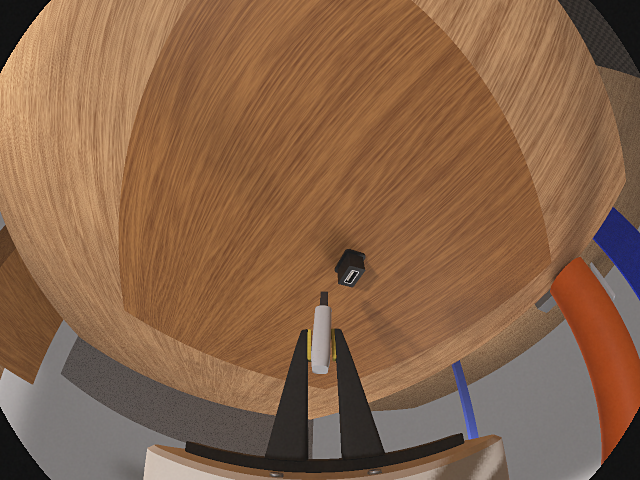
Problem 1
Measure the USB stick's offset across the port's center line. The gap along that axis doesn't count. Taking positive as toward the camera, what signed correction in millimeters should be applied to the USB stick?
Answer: -4 mm
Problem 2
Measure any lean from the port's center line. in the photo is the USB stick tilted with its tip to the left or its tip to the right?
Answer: right
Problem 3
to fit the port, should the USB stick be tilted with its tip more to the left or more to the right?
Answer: left
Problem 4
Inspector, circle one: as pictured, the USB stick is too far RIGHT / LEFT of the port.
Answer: Left
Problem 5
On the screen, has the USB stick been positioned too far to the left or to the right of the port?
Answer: It has been positioned too far to the left.
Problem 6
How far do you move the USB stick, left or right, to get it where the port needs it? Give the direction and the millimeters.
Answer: 18 mm right
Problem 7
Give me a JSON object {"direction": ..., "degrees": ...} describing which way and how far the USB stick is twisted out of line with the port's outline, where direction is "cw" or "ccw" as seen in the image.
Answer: {"direction": "ccw", "degrees": 22}
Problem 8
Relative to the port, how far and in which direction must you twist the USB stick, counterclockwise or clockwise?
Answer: Twist it 22° clockwise.
